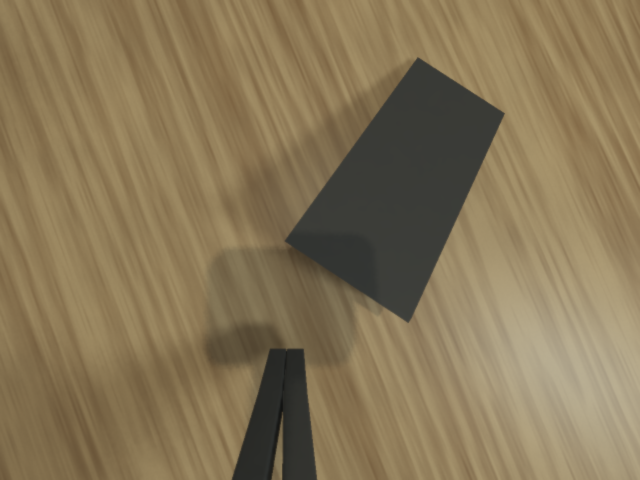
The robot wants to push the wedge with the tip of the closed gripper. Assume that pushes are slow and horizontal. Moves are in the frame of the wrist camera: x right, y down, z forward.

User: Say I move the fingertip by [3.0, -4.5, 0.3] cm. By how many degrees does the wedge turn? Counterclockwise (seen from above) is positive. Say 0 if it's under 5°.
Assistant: 0

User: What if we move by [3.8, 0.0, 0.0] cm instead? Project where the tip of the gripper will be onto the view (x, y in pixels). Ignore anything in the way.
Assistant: [375, 355]
